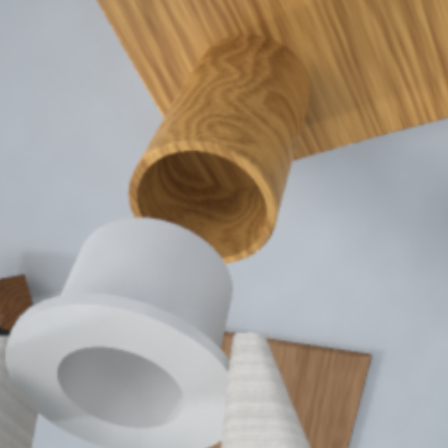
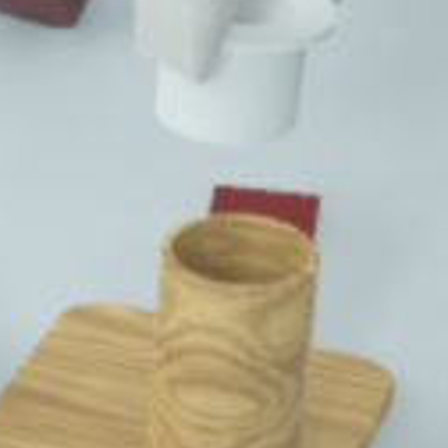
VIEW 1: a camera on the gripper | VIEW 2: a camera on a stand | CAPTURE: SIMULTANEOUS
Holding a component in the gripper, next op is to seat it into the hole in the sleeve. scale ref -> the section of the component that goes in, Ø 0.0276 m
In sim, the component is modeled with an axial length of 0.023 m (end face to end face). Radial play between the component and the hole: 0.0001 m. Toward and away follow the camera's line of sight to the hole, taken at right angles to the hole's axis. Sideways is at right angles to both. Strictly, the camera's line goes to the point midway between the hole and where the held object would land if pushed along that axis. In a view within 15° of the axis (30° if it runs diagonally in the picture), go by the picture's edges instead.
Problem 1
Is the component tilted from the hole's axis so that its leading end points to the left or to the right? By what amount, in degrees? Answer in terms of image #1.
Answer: Left, 2°

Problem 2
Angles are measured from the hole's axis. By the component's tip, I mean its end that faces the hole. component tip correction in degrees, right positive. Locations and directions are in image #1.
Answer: 2

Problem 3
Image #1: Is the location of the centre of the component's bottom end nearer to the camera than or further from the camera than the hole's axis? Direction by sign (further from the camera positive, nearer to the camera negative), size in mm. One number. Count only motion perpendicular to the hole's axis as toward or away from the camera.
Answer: -5

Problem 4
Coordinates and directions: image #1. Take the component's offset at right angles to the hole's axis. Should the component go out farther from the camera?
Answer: Yes
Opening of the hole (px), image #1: (200, 207)
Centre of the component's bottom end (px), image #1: (154, 280)
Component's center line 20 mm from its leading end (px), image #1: (125, 372)
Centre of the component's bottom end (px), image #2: (225, 113)
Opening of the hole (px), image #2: (240, 250)
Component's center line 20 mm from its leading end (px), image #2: (237, 18)
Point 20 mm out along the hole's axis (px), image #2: (248, 160)
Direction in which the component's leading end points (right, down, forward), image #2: [-0.07, 0.84, 0.54]
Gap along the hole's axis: 28 mm
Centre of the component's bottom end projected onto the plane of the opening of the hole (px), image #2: (214, 241)
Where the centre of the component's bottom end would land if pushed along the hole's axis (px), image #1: (193, 183)
